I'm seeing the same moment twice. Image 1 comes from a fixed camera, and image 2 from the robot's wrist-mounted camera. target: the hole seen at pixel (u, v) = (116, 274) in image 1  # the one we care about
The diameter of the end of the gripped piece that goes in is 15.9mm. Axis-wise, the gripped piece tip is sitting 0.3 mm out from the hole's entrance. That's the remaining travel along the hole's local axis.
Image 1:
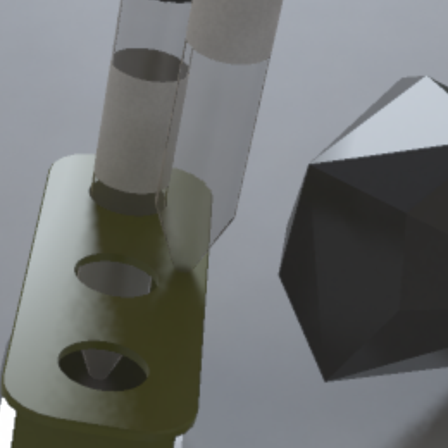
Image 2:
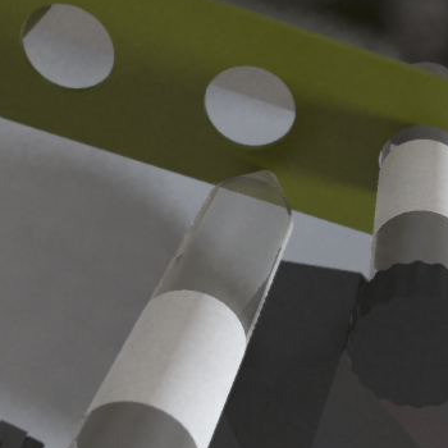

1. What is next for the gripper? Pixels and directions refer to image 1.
Swing the gripped piece's rear end 4.5° away from the camera, pivoting on its leading end. Shift the gripped piece 12.5 mm left and 7.2 mm towards the camera. Then push it straight in.
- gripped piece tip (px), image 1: (183, 266)
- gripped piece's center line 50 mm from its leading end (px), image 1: (229, 41)
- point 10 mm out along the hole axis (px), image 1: (124, 229)
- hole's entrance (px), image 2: (249, 108)
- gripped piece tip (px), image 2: (266, 179)
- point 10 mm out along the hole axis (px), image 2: (240, 133)
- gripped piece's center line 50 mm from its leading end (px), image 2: (191, 336)
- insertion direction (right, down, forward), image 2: [0.03, -0.49, 0.87]
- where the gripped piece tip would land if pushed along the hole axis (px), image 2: (266, 178)
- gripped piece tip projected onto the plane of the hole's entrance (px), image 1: (182, 268)
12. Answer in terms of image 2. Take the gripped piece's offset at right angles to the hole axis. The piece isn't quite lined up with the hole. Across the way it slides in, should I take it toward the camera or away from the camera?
toward
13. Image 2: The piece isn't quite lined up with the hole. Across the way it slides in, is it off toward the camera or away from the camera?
away
